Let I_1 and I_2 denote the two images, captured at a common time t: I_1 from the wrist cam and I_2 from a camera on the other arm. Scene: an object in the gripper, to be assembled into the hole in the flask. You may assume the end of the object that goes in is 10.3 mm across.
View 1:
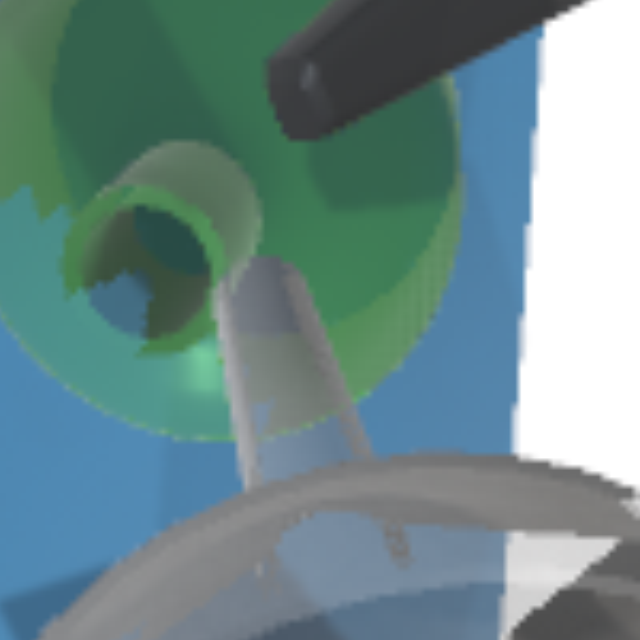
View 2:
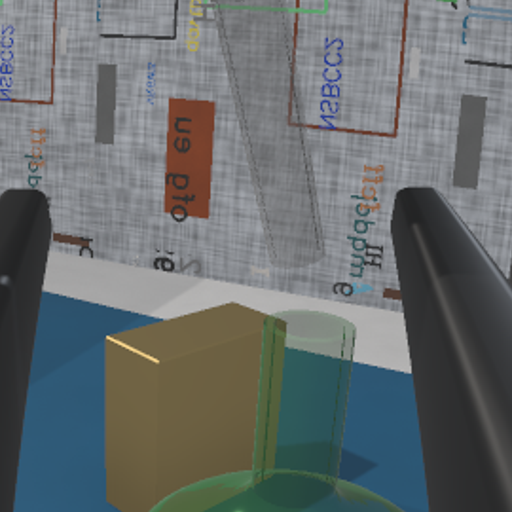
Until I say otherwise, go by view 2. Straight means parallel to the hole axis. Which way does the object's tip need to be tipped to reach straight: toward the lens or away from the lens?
Toward the lens, by 8°.
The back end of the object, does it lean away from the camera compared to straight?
No
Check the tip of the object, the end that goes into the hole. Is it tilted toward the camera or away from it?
Away from it
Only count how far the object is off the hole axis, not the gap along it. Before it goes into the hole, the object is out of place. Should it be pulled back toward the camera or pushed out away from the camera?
Pushed out
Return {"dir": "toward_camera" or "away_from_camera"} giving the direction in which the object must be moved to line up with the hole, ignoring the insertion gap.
{"dir": "away_from_camera"}
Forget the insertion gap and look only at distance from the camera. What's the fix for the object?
Move it away from the camera.
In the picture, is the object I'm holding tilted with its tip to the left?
No
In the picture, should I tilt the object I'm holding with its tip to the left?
Yes
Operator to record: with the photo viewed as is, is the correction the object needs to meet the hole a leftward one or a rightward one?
Rightward
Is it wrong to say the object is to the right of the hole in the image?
Yes
